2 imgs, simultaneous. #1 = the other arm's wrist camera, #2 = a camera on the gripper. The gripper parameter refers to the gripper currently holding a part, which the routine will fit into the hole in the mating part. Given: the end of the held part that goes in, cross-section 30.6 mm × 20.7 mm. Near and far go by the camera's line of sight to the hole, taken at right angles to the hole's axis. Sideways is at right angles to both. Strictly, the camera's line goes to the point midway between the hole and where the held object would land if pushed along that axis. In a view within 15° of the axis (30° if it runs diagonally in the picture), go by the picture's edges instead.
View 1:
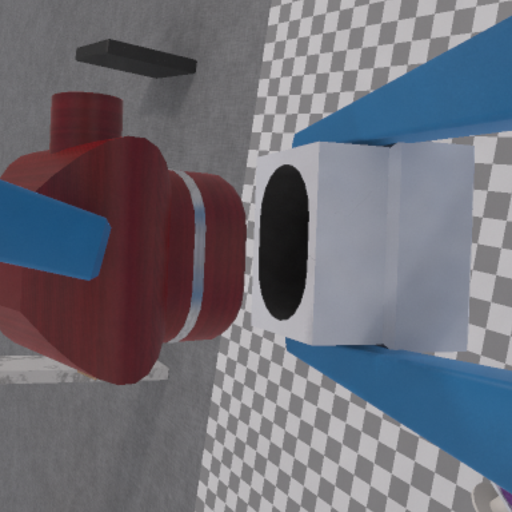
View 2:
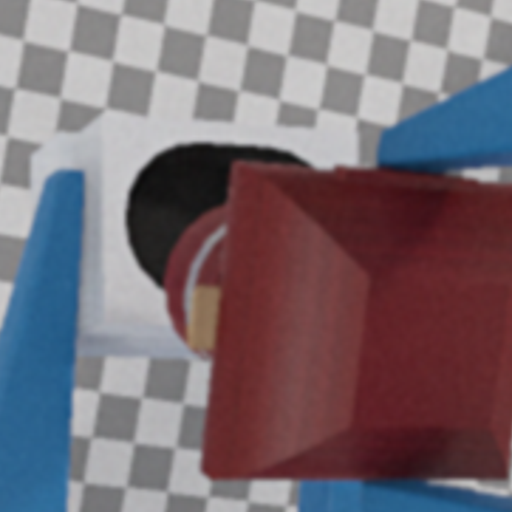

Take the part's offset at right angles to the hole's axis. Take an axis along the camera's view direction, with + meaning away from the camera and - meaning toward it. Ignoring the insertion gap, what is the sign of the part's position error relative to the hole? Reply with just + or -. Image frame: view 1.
-
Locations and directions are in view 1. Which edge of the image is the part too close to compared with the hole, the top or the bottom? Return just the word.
bottom
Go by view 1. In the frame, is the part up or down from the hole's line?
It's down from the line in the frame.
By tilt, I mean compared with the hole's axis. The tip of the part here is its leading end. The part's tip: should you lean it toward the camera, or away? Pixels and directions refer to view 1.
toward
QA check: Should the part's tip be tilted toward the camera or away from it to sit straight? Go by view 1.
The tip should be tilted 18° toward the camera.
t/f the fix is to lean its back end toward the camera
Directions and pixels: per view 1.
false
